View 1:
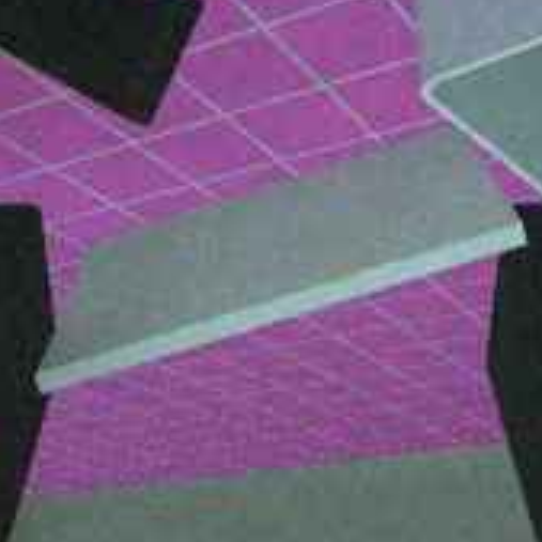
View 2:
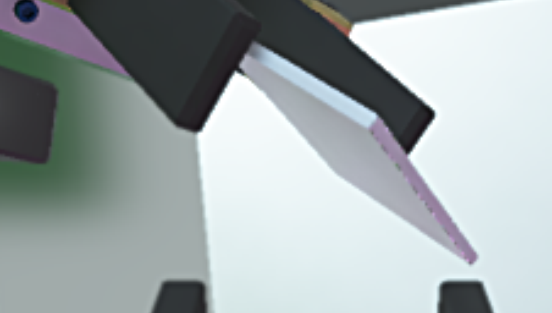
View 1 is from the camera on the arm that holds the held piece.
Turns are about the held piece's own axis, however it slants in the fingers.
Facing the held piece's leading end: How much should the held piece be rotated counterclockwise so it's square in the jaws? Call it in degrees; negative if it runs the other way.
19
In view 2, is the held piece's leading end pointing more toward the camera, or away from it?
Toward
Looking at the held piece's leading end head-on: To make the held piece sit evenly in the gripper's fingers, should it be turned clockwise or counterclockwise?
Counterclockwise
